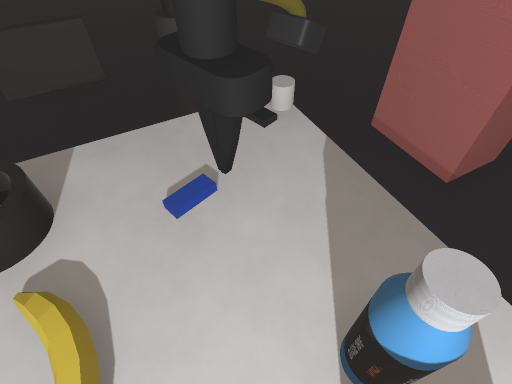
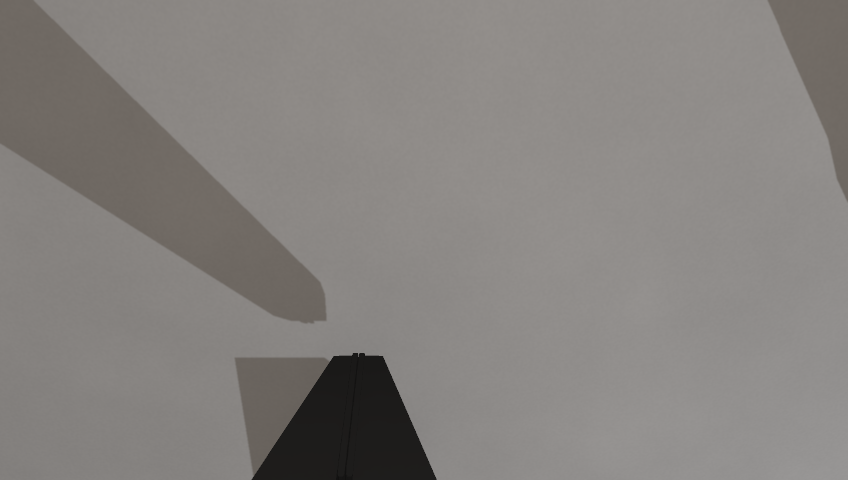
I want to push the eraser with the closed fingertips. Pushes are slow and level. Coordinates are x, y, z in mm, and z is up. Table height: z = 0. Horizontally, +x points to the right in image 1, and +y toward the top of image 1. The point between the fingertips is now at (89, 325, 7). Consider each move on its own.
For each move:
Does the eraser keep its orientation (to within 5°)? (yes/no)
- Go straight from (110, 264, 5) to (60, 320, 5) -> no
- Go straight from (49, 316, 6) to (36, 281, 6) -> no
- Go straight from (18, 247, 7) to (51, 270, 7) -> no
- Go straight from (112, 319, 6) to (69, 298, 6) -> yes
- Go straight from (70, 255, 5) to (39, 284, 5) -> no
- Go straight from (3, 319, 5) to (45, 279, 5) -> no
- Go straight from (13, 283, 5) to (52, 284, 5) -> no
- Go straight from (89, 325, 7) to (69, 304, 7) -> yes
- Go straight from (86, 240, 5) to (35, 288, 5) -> no
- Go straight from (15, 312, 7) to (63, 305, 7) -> no
